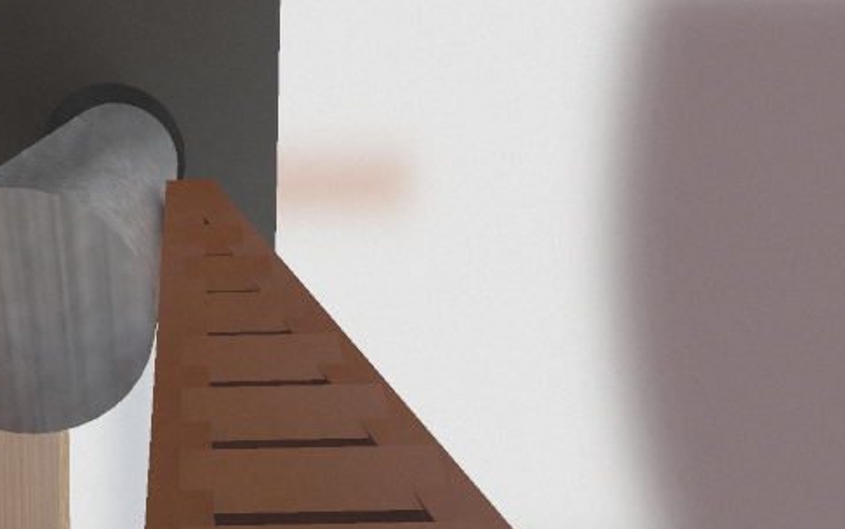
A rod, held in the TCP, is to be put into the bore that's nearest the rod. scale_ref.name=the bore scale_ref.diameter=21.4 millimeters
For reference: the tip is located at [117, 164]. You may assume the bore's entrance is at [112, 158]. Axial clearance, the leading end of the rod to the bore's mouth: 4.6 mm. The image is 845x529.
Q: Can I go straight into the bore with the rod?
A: Yes. It's lined up and straight, so slide it straight in.
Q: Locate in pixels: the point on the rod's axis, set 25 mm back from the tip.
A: [89, 210]
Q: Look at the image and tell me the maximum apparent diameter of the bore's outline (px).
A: 149
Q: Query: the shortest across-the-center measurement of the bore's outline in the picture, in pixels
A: 142
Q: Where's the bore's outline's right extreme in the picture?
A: [185, 158]
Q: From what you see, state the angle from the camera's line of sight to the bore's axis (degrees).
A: 12
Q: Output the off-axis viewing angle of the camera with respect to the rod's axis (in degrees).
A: 13
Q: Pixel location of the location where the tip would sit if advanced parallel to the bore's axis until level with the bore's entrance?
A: [121, 159]
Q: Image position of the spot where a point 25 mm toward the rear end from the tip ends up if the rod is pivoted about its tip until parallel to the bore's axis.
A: [89, 209]
